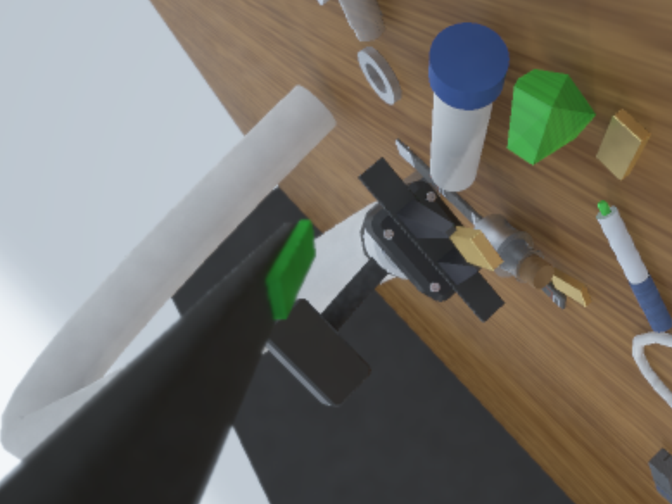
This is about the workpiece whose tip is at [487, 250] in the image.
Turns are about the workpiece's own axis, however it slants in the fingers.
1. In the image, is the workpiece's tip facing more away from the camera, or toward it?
Toward
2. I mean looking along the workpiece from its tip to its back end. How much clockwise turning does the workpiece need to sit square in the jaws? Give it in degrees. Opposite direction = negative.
-3
